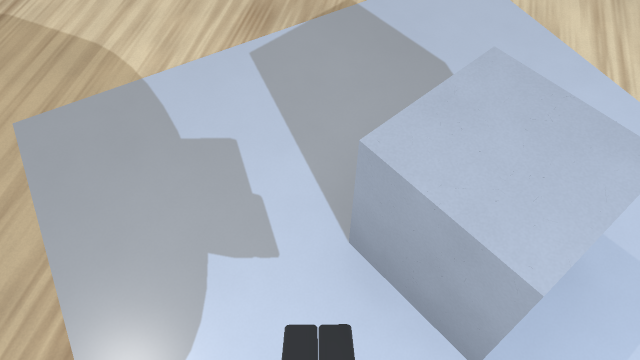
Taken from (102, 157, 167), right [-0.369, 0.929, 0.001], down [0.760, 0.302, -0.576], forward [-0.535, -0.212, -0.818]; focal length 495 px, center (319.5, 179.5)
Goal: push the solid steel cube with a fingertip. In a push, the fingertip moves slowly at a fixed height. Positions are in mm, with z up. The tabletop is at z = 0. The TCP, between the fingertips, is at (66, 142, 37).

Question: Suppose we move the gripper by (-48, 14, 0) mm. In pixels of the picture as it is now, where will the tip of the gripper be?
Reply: (418, 216)

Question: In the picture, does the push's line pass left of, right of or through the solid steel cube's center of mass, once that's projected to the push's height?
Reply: Left of it

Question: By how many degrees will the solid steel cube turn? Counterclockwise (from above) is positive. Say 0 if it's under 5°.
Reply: -9

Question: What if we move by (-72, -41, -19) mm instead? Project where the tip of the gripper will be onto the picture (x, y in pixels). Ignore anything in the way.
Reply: (287, 147)

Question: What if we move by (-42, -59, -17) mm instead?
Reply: (209, 189)

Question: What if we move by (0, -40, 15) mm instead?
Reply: (170, 268)
